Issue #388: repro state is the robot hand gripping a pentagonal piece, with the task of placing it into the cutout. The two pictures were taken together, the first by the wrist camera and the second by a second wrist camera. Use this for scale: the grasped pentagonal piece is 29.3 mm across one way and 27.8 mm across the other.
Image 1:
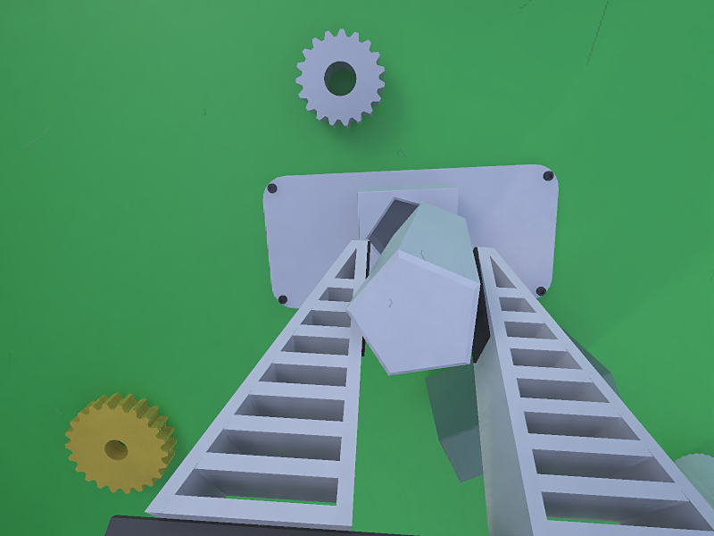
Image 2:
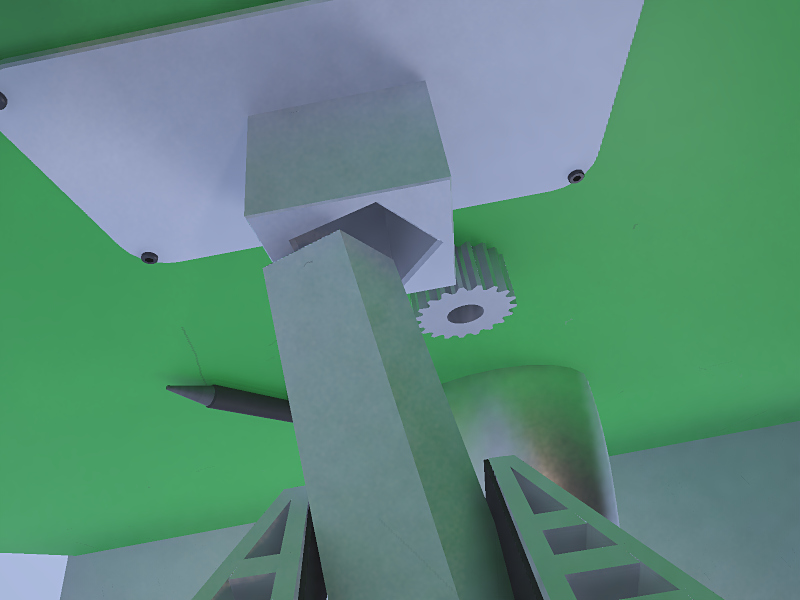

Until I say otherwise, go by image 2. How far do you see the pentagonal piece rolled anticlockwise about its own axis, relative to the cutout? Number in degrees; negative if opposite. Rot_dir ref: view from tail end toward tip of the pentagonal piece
-5

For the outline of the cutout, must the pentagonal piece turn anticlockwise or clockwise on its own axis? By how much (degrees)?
anticlockwise, 5°
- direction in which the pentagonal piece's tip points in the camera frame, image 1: [0.20, -0.26, 0.94]

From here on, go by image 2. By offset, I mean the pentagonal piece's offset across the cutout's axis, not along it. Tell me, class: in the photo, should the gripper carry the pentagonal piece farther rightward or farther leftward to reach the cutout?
It should carry it farther rightward.

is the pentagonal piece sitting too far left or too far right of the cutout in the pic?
too far left

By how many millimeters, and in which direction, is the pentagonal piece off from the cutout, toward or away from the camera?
1.7 mm away from the camera

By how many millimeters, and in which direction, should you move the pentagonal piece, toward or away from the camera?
1.7 mm toward the camera

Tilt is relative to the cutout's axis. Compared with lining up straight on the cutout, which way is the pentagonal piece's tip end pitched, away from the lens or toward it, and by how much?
Away from the lens, 2°

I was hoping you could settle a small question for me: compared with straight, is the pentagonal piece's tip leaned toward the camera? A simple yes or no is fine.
No
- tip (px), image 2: (327, 273)
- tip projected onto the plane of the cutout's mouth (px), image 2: (326, 264)
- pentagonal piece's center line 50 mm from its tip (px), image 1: (424, 269)
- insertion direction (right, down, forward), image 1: [0.04, -0.25, 0.97]
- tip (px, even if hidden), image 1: (431, 237)
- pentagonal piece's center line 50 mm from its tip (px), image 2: (390, 496)

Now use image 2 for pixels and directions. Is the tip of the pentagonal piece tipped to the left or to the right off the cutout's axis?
left
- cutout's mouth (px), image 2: (365, 256)
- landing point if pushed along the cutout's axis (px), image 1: (430, 236)
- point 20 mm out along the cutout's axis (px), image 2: (375, 333)
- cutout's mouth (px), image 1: (408, 237)
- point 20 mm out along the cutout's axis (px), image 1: (412, 247)

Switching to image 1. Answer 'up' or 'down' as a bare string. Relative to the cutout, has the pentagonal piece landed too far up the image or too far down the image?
up
